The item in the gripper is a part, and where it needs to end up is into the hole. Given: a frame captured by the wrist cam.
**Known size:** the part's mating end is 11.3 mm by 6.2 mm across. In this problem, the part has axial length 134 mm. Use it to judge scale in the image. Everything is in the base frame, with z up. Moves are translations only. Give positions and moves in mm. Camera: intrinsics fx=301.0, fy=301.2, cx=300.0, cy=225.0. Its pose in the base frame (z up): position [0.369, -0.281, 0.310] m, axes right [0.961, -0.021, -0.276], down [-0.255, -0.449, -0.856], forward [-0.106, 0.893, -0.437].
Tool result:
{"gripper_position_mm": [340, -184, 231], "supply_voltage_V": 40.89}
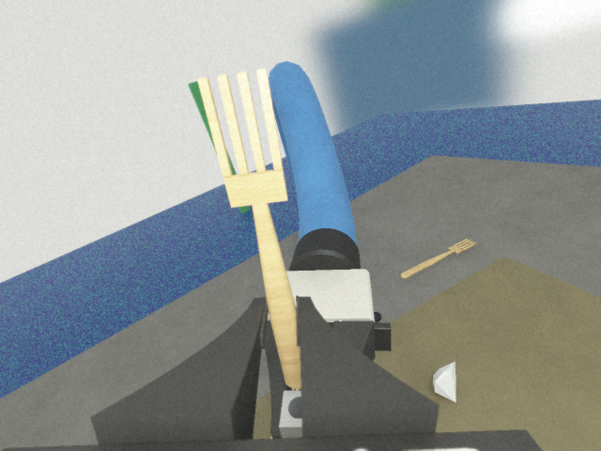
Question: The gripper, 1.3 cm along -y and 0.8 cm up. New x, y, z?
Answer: [340, -197, 239]

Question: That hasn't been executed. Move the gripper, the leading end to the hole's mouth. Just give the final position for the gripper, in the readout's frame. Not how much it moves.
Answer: [337, -182, 211]
